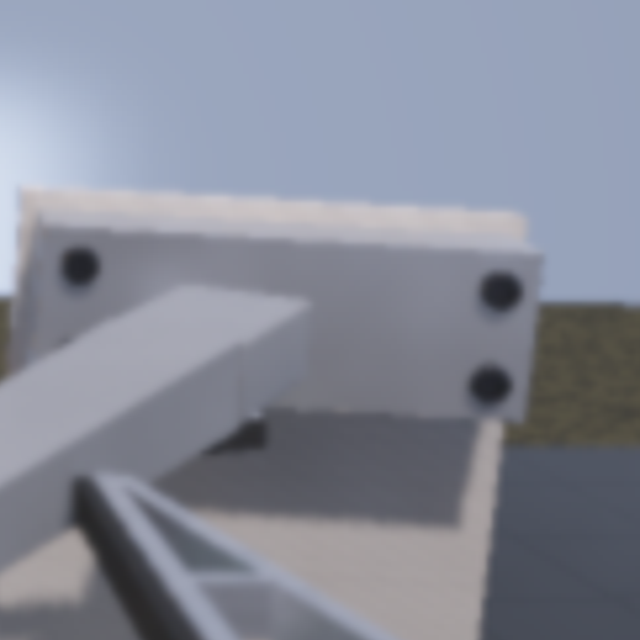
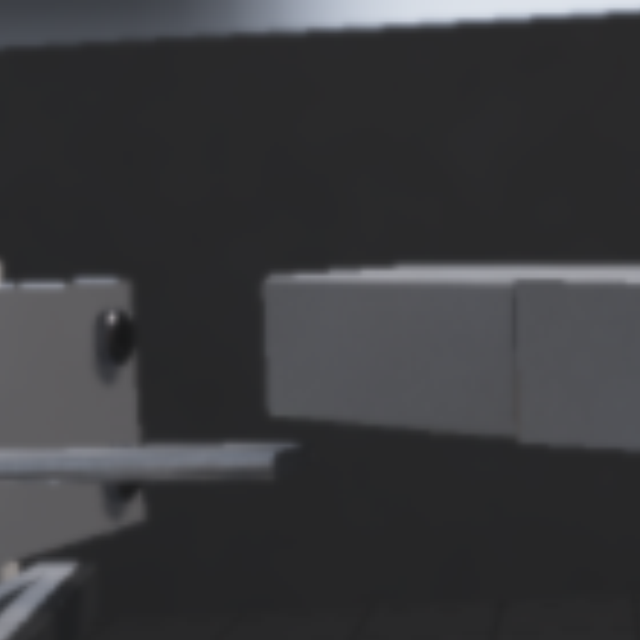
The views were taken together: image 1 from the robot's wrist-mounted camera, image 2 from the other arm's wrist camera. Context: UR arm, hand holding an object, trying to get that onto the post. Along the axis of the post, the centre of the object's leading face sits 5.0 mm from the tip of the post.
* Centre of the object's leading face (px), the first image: (243, 330)
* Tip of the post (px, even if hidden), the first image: (237, 391)
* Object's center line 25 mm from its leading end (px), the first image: (163, 378)
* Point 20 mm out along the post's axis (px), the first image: (267, 436)
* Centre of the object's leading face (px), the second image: (349, 338)
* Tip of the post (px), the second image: (293, 459)
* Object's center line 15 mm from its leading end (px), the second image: (505, 345)
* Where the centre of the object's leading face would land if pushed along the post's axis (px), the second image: (282, 341)
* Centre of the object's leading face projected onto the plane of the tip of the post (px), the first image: (236, 322)

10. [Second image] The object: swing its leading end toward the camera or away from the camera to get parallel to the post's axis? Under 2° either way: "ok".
Toward

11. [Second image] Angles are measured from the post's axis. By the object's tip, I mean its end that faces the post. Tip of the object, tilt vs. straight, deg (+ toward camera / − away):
-28°

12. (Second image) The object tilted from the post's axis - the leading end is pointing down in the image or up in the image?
Up

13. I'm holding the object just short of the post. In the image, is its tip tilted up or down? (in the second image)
Up

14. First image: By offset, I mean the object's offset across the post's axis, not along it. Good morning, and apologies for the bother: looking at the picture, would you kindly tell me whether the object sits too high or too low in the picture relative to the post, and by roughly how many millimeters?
Too high, by 8.5 mm

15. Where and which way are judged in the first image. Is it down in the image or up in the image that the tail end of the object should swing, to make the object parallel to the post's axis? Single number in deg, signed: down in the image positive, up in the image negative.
-1

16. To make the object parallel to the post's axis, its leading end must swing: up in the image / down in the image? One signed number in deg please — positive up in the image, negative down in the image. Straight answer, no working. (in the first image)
-1
